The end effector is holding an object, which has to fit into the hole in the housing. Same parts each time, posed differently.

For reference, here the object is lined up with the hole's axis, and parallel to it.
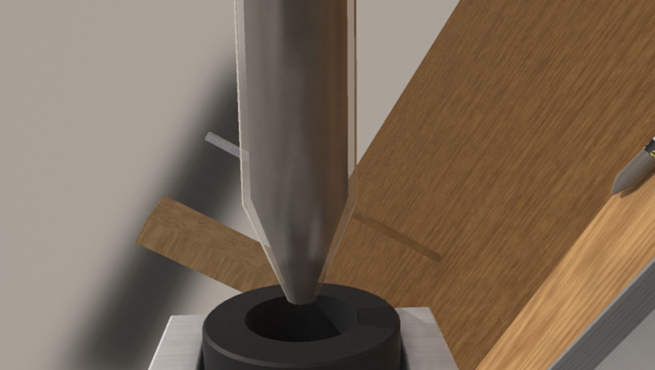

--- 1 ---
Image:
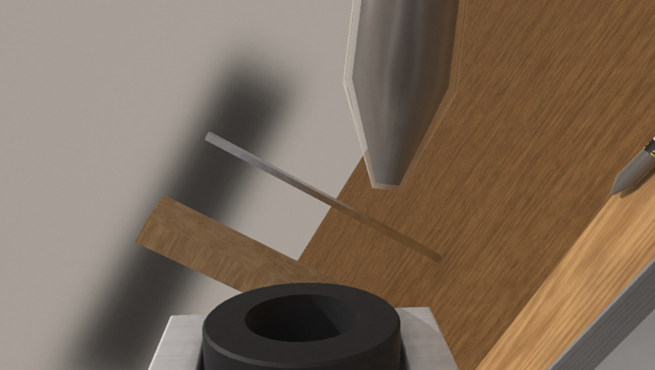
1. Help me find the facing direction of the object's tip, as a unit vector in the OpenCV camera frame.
[-0.12, 0.99, 0.01]
